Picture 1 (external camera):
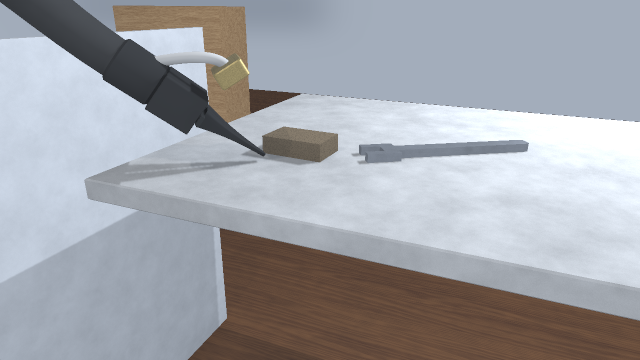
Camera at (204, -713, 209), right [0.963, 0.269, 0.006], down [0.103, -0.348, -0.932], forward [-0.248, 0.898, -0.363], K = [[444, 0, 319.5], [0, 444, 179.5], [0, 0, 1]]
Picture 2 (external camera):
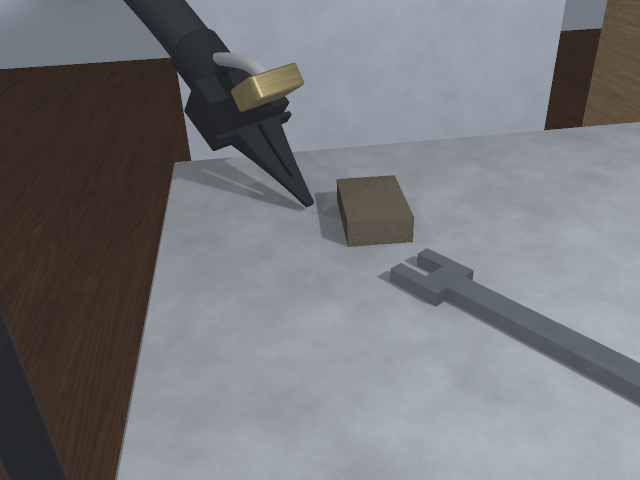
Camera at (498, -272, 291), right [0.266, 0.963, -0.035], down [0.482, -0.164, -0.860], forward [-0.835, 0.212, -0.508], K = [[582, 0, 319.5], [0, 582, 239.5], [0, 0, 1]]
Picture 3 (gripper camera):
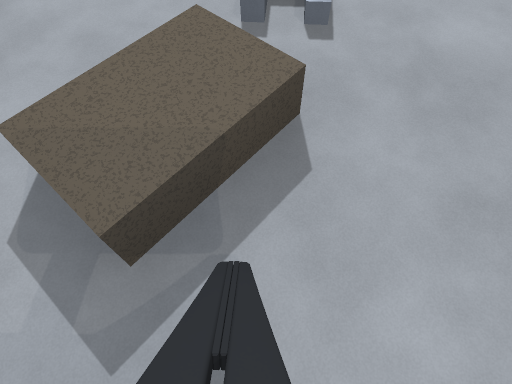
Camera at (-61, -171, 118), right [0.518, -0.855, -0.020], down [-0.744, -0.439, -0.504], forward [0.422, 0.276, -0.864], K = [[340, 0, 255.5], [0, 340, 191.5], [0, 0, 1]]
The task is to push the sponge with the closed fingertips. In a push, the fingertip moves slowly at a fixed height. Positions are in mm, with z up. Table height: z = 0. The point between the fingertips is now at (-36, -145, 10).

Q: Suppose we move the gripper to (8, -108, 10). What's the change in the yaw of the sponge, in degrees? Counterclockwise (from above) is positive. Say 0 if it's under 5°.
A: 16
